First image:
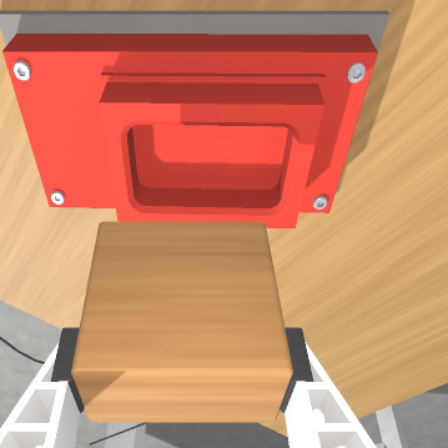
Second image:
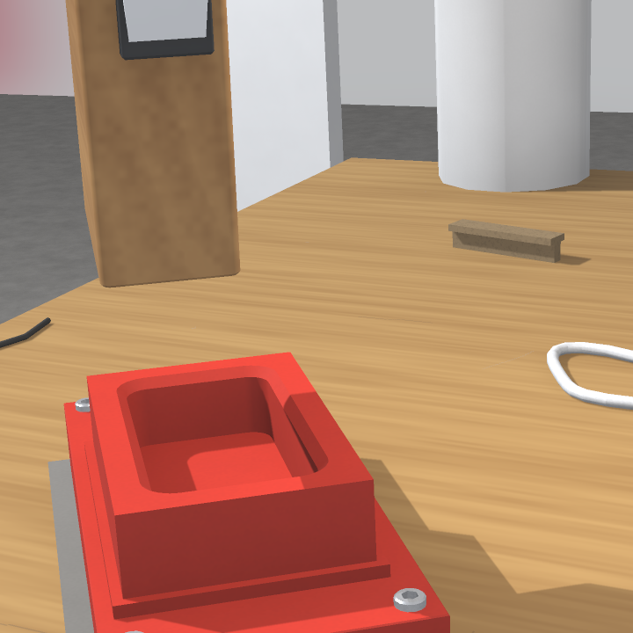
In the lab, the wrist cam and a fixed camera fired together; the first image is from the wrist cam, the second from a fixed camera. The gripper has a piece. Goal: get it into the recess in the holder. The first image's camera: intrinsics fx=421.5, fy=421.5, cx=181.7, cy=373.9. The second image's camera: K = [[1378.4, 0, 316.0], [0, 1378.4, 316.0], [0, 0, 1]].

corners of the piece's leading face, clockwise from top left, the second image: [87, 209], [201, 199], [239, 275], [103, 288]
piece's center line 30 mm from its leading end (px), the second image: [145, 88]
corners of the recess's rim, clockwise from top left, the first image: [124, 127], [295, 129], [279, 211], [134, 208]
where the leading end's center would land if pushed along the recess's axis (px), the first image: [187, 191]
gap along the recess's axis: 36.8 mm
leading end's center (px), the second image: [157, 239]
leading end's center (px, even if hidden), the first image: [182, 253]
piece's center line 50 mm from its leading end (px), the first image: [182, 375]
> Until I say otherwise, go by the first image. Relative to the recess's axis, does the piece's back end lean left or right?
right
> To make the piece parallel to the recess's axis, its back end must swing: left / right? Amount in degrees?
left, 3 degrees
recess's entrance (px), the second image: [214, 422]
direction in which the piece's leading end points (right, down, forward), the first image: [0.00, -0.81, 0.58]
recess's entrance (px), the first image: [207, 172]
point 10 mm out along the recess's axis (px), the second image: [211, 375]
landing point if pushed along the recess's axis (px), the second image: [171, 413]
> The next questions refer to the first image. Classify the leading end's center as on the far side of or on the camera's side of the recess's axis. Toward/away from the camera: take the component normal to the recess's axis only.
far side
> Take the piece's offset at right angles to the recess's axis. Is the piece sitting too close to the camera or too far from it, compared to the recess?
Too far
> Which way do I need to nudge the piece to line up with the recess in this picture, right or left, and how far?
Right, 7.1 mm
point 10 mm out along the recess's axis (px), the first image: [207, 187]
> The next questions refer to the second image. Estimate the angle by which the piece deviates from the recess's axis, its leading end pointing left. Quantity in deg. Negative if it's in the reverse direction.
+1
